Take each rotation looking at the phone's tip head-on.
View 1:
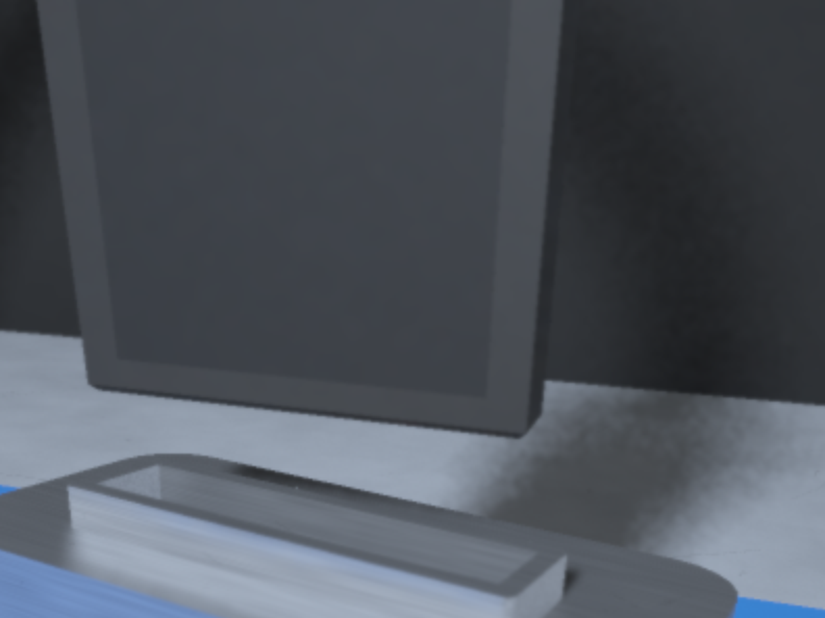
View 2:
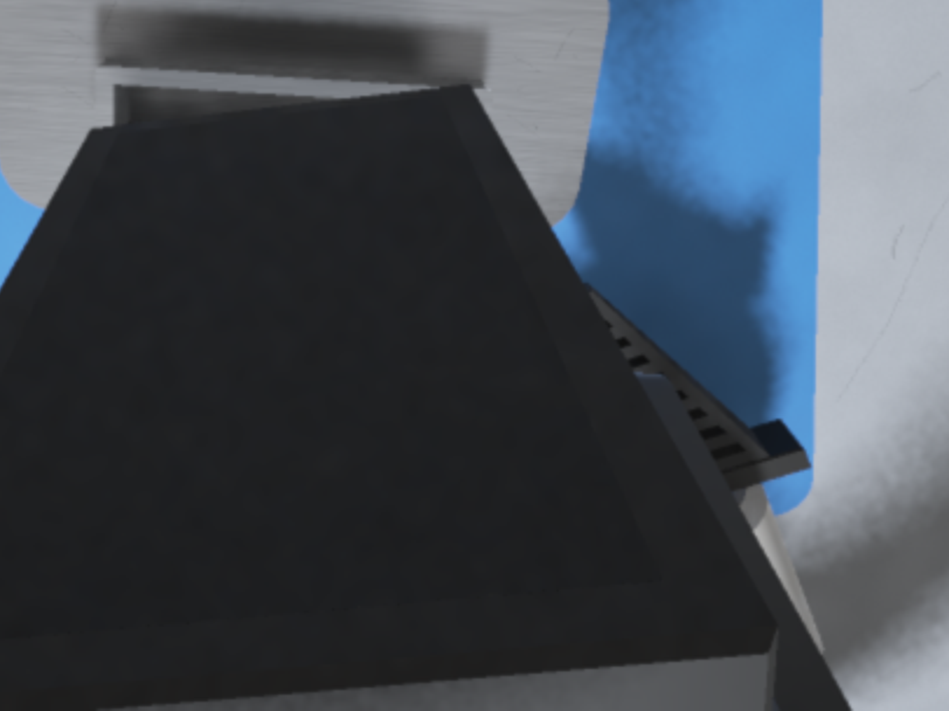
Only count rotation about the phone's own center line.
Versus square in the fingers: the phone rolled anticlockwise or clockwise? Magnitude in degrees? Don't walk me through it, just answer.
8° clockwise
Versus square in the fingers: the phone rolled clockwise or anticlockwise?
clockwise
